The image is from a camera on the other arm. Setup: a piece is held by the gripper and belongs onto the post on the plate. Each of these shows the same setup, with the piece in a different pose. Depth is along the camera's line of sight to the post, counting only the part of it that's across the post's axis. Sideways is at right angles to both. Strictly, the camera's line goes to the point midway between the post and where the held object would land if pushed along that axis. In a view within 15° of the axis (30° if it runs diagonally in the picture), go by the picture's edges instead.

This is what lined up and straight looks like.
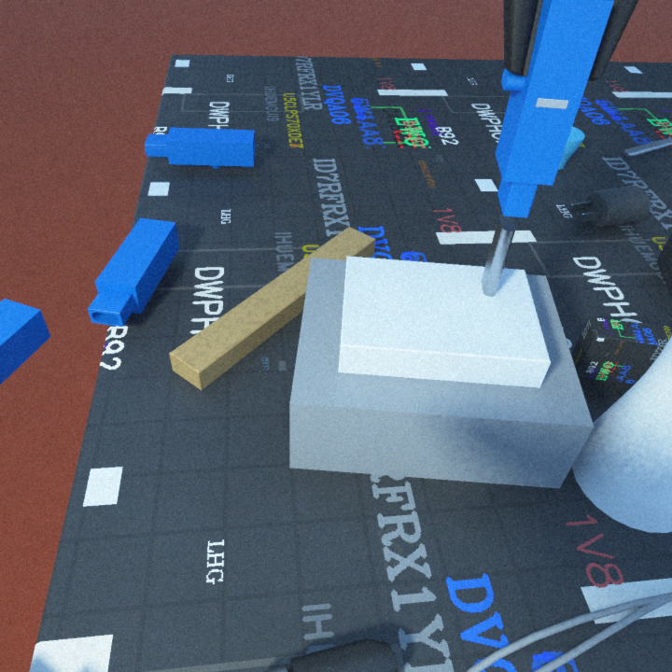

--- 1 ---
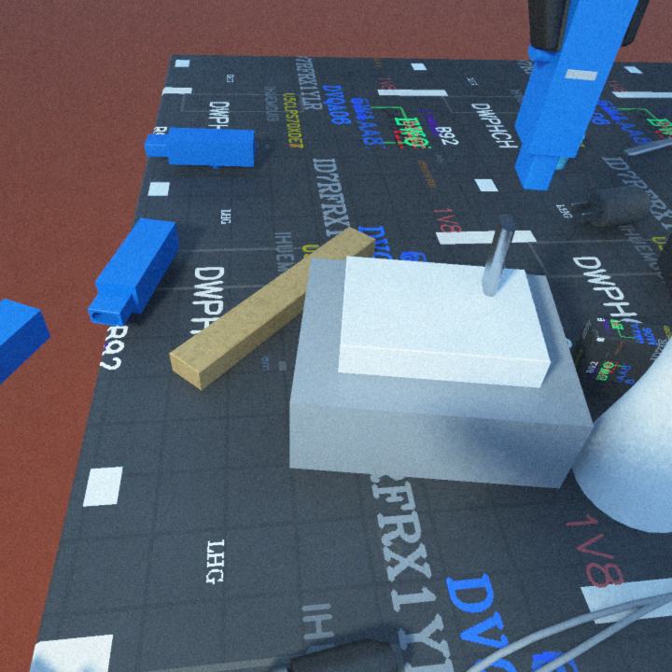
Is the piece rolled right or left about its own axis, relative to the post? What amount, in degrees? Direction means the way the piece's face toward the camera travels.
Right, 4°

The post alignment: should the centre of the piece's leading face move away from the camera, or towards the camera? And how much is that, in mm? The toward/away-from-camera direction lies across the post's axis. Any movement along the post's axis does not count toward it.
Towards, 10.7 mm

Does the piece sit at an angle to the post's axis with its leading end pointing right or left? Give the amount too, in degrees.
Left, 3°

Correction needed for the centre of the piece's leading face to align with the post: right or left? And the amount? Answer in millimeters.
Left, 3.9 mm
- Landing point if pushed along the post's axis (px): (520, 212)
